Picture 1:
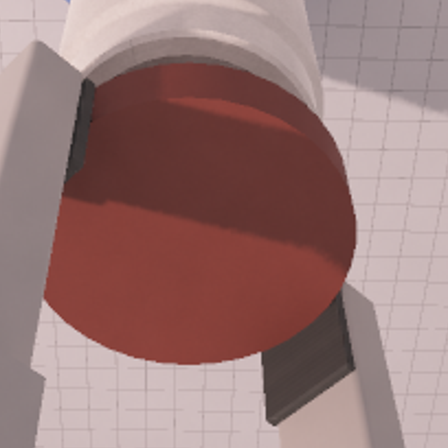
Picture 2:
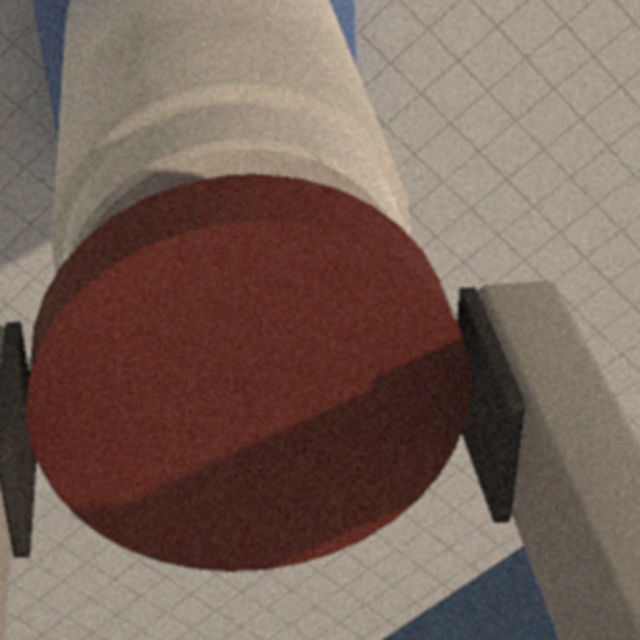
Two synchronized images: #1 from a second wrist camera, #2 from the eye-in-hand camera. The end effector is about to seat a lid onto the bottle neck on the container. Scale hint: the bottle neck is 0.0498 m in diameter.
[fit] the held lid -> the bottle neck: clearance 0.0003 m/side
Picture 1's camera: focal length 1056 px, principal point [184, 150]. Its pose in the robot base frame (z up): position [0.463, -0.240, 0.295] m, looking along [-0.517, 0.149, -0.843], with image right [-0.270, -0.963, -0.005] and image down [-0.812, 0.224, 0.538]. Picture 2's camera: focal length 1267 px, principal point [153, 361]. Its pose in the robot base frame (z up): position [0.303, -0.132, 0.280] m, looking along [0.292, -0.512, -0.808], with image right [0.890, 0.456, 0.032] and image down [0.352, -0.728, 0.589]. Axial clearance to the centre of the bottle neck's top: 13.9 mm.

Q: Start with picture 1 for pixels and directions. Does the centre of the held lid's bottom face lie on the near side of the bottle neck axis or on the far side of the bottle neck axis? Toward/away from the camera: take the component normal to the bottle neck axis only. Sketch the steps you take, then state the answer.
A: Picture 1: leading end at [188, 202], bottle neck at [186, 153]
Picture 2: leading end at [240, 360], bottle neck at [239, 303]
Let g be the gap along the axis, d the offset away from picture 1's camera, and s the offset to the right in picture 1
s ≈ 0.5 mm
In picture 1 it looks 8.4 mm out along the axis: 0.54 g + 0.84 d = 8.4
In picture 2 it looks 7.3 mm out along the axis: 0.56 g - 0.66 d + 0.5 s = 7.3
Solving: g = 13.9 mm, d = 1.1 mm
Answer: Far side

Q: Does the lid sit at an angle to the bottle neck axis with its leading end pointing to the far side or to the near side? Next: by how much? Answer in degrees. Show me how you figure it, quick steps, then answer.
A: Leading end at [188, 202]
10 mm back along its center line: [188, 237]
If it were straight, that would be at [188, 237]
The difference has a component of 0.0 px to the near side
At about 4.82 px/mm, that's 0.0 / 4.82 = 0.0 mm
Its rear end leans asin(0.0 / 10) = 0° that way
Answer: 0 degrees
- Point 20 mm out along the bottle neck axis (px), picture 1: [185, 217]
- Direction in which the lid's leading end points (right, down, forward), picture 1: [0.01, -0.54, 0.84]
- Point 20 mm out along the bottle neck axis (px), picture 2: [253, 390]
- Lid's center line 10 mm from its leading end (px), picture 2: [247, 407]
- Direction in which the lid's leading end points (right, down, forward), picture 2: [-0.03, -0.59, 0.81]
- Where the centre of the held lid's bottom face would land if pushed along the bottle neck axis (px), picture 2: [231, 301]
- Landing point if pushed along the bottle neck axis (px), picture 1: [188, 158]

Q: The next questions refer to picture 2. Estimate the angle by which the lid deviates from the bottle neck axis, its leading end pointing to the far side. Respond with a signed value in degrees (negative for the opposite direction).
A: 0

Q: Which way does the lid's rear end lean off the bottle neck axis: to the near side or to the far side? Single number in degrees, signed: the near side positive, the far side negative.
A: 0
